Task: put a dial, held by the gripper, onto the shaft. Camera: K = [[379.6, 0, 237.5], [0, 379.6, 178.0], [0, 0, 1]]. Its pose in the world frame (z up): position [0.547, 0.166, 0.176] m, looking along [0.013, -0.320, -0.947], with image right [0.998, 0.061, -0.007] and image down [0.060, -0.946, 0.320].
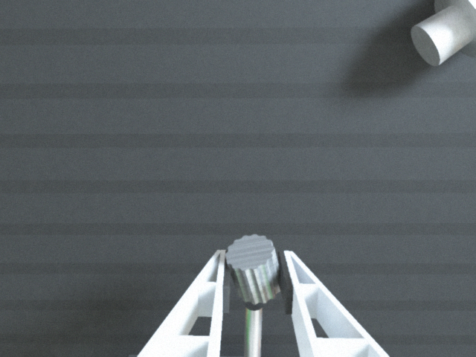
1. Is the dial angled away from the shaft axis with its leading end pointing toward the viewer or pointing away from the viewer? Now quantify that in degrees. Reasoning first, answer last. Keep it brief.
Leading end at (259,284)
10 mm back along its center line: (253,266)
If it were straight, that would be at (260,261)
The difference has a component of 3.8 px toward the viewer
At about 1.45 px/mm, that's 3.8 / 1.45 = 2.6 mm
Its tail end leans asin(2.6 / 10) = 15° that way, so its leading end points away from the viewer
So: 15 degrees away

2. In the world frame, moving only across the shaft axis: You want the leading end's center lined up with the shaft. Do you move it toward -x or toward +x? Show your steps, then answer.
Move to the right ≈ -1.8 mm, along [1.00, 0.05, 0.06]
Move away from the viewer ≈ -0.3 mm, along [0.06, 0.00, -1.00]
x: -1.8 × 1.0 + -0.3 × 0.06 = -1.8 mm
So: -x

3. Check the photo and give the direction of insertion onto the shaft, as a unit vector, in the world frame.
[0.05, -1.00, 0.00]

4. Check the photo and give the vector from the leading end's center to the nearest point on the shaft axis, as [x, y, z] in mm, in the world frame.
[-1.8, -0.1, 0.2]

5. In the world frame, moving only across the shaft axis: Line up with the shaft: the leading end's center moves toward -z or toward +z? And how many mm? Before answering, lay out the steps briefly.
Move to the right ≈ -1.8 mm, along [1.00, 0.05, 0.06]
Move away from the viewer ≈ -0.3 mm, along [0.06, 0.00, -1.00]
z: -1.8 × 0.06 + -0.3 × -1.0 = 0.2 mm
So: 0.2 mm +z
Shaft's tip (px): (253,305)
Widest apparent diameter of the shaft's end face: 17 px
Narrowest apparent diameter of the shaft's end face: 11 px
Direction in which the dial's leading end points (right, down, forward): [0.22, 0.82, 0.53]
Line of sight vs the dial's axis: 42 degrees

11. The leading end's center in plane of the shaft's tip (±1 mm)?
No
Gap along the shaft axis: 8.9 mm
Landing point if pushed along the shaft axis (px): (258,304)
